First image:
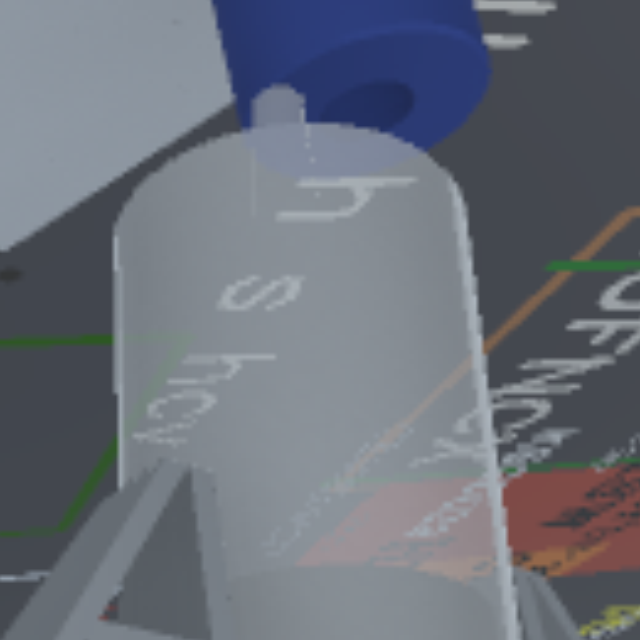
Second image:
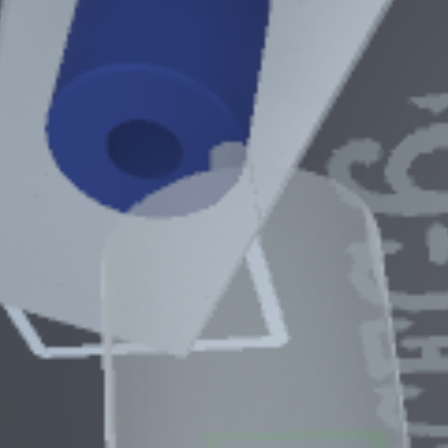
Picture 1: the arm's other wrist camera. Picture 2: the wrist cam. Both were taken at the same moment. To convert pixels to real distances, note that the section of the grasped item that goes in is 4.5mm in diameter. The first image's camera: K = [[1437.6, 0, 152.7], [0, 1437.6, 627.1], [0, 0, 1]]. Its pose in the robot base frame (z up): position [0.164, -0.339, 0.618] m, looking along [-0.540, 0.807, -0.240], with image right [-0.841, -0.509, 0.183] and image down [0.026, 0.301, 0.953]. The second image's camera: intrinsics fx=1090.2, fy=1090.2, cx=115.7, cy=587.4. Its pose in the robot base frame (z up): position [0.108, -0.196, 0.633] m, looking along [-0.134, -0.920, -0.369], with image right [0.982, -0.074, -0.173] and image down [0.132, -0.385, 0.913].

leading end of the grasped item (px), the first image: (277, 103)
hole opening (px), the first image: (367, 111)
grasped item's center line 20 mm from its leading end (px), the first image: (295, 344)
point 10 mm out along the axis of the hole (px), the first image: (397, 230)
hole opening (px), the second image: (144, 150)
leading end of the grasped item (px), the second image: (230, 156)
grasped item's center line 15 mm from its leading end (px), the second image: (241, 294)
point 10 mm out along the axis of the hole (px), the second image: (125, 236)
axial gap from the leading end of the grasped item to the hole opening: 0.5 mm
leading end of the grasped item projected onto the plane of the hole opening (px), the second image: (230, 152)
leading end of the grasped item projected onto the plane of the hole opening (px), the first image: (276, 97)

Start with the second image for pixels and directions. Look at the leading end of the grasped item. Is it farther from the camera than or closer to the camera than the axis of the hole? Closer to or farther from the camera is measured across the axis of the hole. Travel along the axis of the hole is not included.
closer

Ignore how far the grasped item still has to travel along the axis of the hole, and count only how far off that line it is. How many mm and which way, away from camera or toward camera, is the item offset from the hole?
1.9 mm toward the camera.

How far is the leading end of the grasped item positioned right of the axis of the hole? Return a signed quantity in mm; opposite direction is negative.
7.8

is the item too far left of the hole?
no

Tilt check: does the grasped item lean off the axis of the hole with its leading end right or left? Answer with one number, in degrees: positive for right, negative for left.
-12

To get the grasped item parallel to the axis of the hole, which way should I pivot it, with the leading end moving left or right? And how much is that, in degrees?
12 degrees right

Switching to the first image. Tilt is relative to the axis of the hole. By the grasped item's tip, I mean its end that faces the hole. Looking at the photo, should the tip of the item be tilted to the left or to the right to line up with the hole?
To the left.

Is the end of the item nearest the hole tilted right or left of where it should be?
right

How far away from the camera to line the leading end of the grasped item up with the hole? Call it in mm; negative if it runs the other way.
5.3

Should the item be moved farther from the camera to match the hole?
Yes
